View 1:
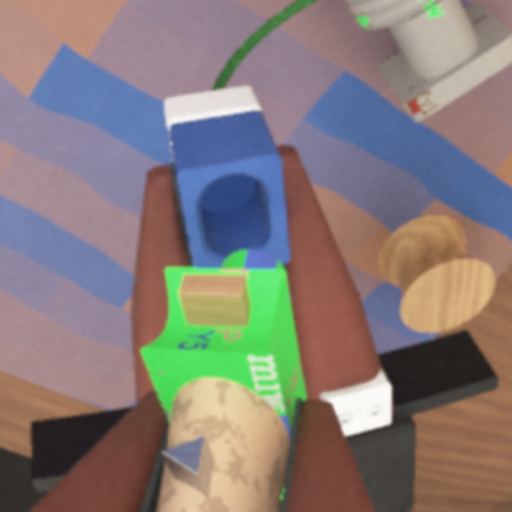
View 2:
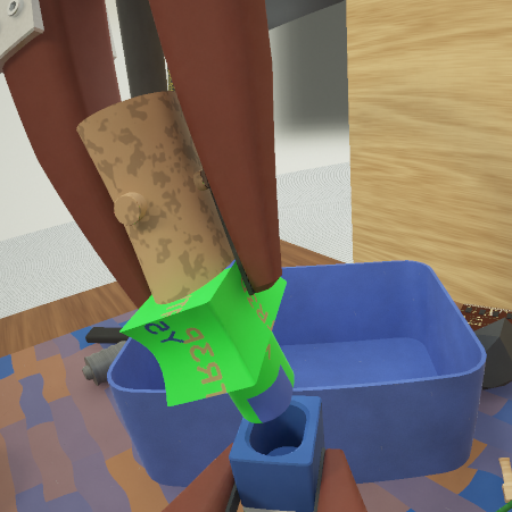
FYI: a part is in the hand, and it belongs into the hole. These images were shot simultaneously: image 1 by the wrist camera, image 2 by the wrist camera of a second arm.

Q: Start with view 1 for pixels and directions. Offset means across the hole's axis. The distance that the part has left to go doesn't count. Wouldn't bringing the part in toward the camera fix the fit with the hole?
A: Yes

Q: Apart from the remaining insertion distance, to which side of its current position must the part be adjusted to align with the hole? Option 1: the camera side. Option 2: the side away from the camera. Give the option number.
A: 1

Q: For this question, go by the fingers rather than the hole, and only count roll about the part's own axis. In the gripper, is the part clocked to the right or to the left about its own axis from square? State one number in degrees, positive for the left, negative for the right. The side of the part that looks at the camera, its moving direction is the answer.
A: +2

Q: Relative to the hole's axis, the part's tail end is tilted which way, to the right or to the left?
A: Left

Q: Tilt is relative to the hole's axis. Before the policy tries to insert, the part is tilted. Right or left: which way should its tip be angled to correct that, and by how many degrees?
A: Left, 20 degrees

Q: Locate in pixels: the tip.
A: (256, 284)

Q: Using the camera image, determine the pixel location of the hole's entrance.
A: (237, 221)

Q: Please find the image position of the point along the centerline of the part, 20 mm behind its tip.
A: (242, 369)

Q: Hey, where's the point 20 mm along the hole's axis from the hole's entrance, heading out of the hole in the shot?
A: (258, 287)

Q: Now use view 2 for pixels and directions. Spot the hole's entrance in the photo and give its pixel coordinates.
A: (278, 425)

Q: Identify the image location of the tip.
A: (270, 396)

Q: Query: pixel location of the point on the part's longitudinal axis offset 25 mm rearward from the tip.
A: (218, 304)

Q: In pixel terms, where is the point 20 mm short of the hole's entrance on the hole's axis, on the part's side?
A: (269, 360)

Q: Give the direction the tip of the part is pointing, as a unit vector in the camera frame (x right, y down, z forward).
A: [0.33, 0.89, 0.31]

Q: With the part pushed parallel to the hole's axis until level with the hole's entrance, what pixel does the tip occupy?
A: (276, 439)

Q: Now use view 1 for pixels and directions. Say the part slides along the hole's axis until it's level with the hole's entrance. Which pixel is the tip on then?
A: (242, 241)

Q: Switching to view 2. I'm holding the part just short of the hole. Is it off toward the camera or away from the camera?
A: It's off toward the camera.

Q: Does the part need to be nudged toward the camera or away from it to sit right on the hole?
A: Away from it
